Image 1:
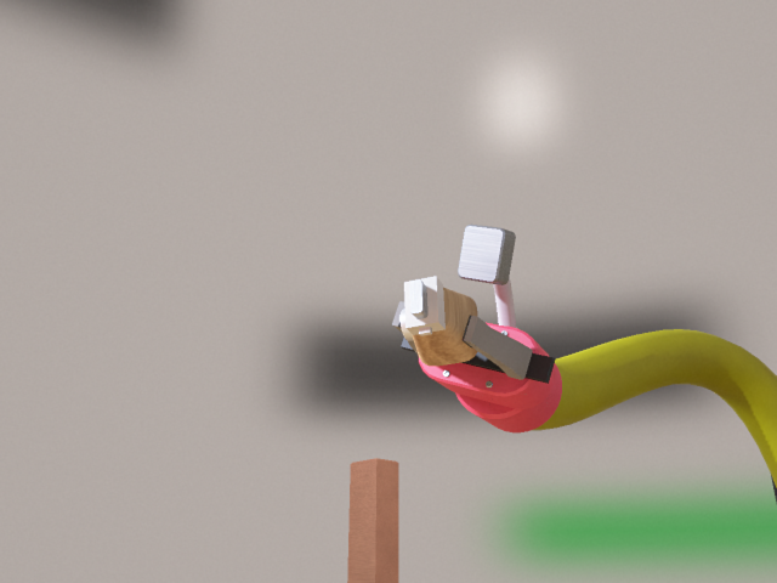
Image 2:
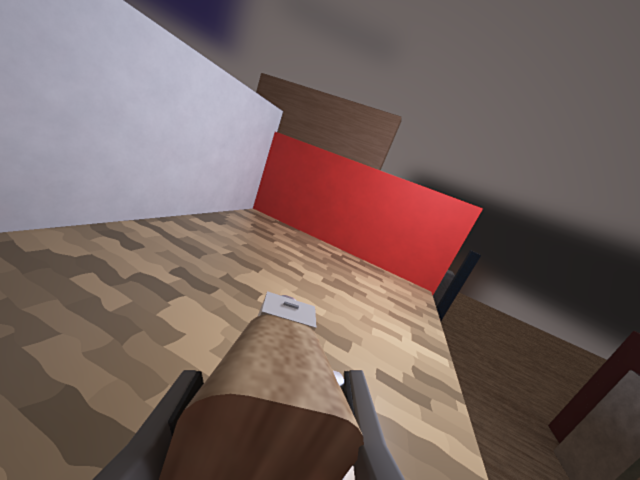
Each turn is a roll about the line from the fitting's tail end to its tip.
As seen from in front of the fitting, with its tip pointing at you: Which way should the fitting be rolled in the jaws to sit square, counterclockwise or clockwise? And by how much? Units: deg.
clockwise, 23 deg

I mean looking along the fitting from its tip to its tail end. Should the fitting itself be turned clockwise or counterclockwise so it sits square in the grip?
clockwise

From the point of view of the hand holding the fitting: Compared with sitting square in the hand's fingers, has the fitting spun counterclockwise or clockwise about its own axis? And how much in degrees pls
clockwise, 23 deg
